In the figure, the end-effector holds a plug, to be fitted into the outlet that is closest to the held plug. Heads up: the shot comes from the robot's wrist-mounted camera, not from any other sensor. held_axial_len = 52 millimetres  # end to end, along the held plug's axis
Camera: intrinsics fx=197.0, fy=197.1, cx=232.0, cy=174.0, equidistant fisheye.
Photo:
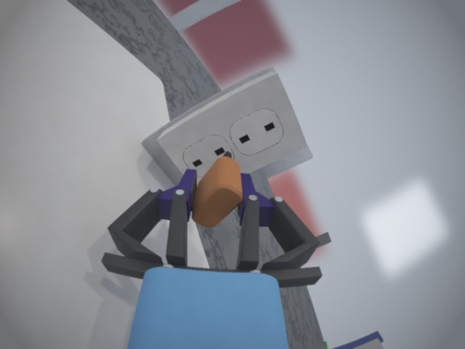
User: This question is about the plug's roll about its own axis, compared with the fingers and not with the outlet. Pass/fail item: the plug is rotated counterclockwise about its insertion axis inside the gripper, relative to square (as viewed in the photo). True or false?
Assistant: False
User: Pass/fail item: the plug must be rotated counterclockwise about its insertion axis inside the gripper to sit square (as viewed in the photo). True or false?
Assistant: True
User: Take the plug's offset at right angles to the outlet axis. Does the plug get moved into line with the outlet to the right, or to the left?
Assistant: left
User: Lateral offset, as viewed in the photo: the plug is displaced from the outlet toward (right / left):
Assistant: Right
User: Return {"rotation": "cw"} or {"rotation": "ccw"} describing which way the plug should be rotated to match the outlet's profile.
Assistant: {"rotation": "cw"}
